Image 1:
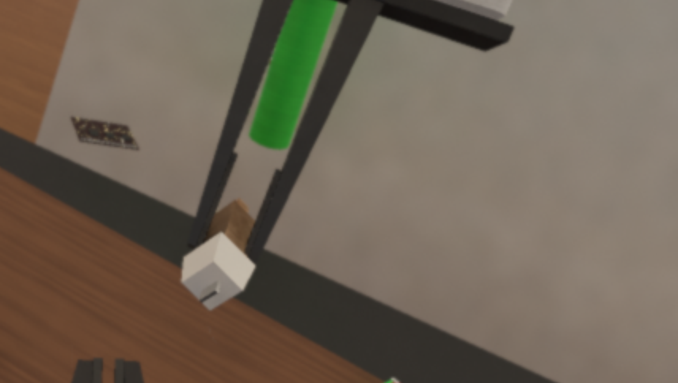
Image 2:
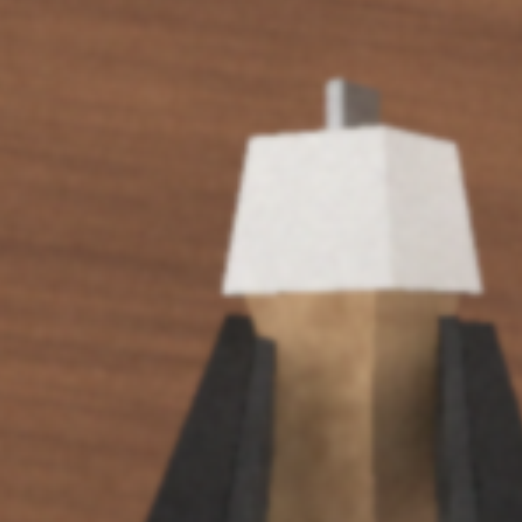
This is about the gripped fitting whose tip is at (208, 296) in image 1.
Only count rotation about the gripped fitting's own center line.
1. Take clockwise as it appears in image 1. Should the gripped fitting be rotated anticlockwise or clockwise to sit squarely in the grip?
anticlockwise
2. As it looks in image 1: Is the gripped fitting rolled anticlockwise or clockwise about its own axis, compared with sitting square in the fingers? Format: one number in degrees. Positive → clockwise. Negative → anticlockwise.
29
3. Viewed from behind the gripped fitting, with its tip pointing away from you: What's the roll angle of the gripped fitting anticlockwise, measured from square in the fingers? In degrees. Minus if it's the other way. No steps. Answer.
29
